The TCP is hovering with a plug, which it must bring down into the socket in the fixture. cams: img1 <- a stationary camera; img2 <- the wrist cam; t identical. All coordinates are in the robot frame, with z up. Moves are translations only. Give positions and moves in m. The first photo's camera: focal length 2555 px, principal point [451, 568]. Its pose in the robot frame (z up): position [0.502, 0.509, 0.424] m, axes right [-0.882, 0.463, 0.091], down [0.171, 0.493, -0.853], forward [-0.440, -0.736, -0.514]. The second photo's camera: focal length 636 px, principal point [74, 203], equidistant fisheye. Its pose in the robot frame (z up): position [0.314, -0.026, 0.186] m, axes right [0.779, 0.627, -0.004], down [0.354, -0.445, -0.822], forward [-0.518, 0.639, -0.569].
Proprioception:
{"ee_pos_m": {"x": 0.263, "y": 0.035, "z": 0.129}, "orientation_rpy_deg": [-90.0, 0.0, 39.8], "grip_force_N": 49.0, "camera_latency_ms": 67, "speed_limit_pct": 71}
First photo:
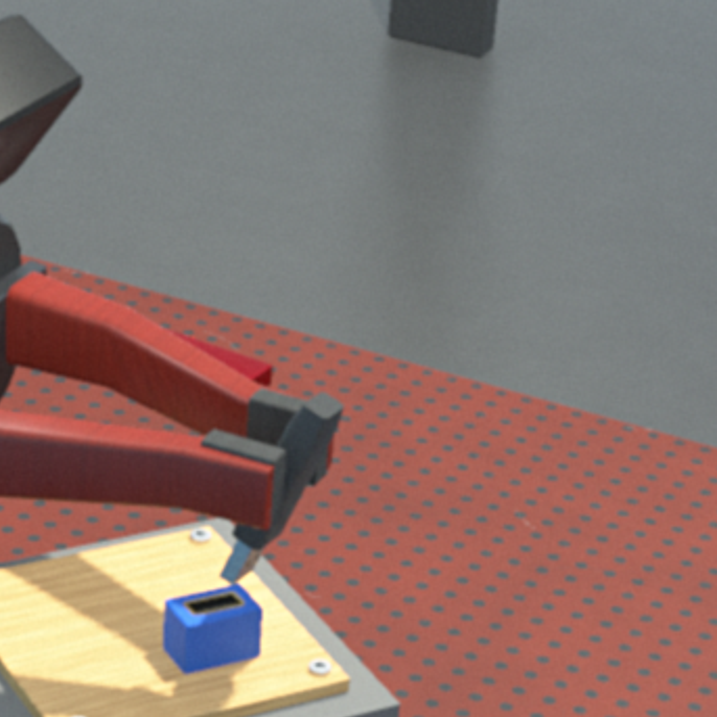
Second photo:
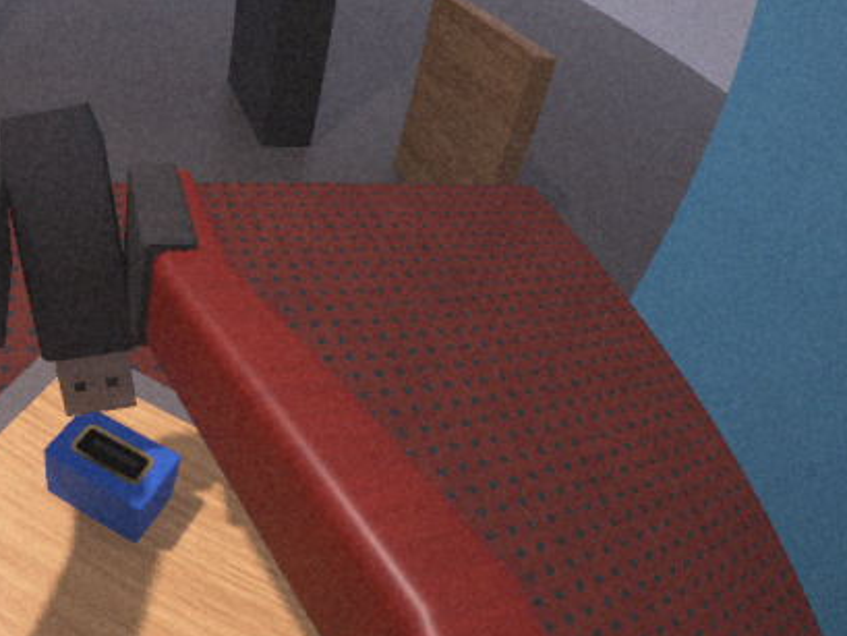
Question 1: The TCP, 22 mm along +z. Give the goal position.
{"x": 0.263, "y": 0.035, "z": 0.151}
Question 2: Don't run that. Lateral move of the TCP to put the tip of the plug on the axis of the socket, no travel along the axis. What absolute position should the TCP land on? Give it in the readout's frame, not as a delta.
{"x": 0.267, "y": 0.033, "z": 0.129}
